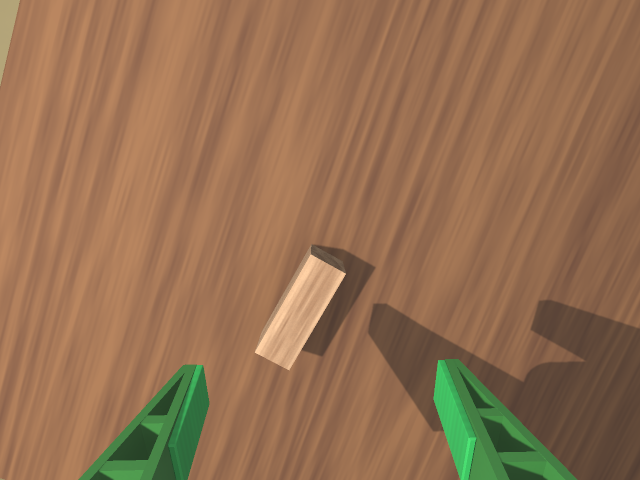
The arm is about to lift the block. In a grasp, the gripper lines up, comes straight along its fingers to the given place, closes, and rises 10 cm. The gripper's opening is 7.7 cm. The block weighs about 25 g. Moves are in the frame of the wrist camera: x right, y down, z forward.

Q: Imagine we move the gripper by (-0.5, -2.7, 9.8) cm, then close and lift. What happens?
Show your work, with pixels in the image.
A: Open fingertips: (242, 278) and (379, 275)
Their height above the table: 1.7 cm
Way in: clear.
The fingers overlap it by 1.6 cm from their tips.
Width at the pads: 3.4 cm
Once gripped, the pads press on it head-on.
Weight: about 25 g
Center of mass: (300, 304)
The pads can hold that.
Answer: It's held firmly, and lifts cleanly.

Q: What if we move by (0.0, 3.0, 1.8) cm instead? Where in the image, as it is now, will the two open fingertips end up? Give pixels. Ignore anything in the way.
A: (219, 447) and (422, 442)

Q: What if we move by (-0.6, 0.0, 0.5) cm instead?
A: (193, 380) and (414, 375)
